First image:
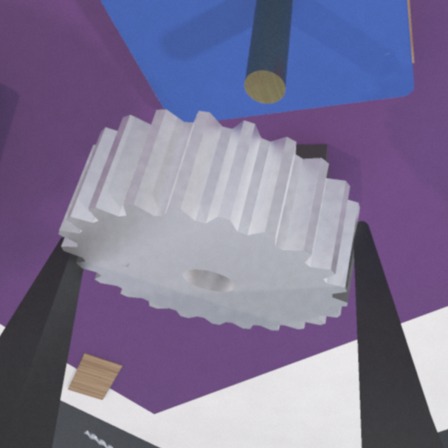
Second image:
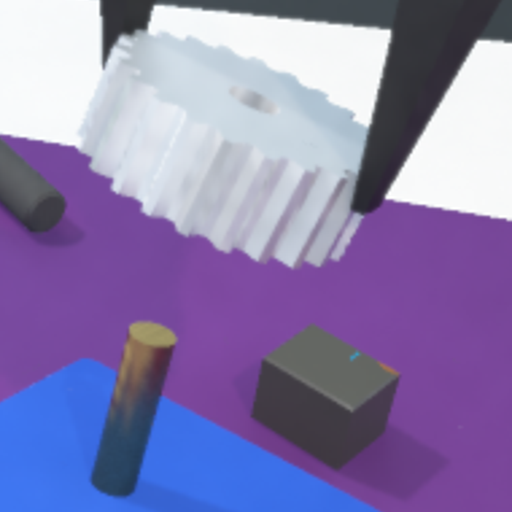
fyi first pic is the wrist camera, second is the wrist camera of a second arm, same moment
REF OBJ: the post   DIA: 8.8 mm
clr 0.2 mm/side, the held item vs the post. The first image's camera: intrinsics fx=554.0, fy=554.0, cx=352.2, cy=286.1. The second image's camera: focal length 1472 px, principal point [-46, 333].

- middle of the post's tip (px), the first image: [265, 87]
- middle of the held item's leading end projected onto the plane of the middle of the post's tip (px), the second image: [168, 344]
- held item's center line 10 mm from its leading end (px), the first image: [218, 248]
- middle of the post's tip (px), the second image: [152, 334]
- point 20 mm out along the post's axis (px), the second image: [178, 235]

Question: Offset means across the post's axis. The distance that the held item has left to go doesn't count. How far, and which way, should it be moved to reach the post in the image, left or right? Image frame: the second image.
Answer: 3.2 mm left
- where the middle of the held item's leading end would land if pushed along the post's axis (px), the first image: [246, 87]
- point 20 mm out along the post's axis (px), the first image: [257, 156]

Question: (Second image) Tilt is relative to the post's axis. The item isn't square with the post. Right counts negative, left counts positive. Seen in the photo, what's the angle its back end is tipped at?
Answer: -10°

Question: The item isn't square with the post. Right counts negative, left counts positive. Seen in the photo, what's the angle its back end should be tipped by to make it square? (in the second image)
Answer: 10°
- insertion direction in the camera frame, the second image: [-0.16, 0.86, 0.49]
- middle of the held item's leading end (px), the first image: [230, 201]
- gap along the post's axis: 31.2 mm

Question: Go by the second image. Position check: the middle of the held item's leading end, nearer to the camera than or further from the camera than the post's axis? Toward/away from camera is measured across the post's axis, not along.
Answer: nearer

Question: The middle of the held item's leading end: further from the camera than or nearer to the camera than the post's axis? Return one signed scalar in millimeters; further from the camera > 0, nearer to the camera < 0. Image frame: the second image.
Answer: -2.4
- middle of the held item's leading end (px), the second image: [211, 186]

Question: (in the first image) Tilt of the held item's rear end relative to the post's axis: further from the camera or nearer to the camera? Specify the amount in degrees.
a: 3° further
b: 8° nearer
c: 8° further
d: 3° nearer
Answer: c

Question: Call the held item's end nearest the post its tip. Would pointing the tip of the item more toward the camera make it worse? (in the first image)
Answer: Yes
